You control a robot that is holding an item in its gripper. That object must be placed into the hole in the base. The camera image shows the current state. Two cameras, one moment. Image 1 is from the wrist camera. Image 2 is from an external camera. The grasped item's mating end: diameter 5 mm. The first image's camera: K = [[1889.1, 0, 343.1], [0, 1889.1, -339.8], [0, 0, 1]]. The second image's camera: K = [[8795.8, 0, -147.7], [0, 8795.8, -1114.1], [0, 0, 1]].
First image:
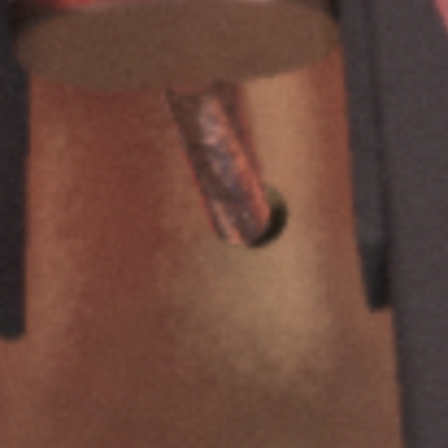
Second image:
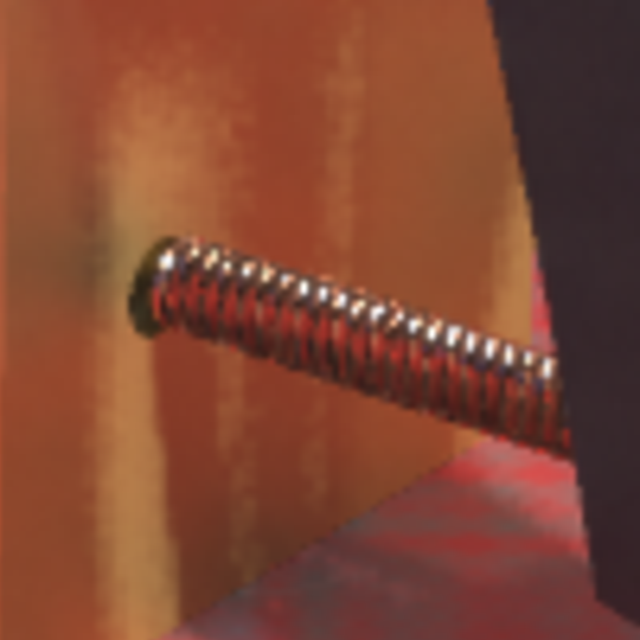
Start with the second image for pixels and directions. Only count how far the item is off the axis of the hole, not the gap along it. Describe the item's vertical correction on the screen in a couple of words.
Move it down
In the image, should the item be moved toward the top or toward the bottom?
Bottom
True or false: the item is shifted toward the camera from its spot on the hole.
False
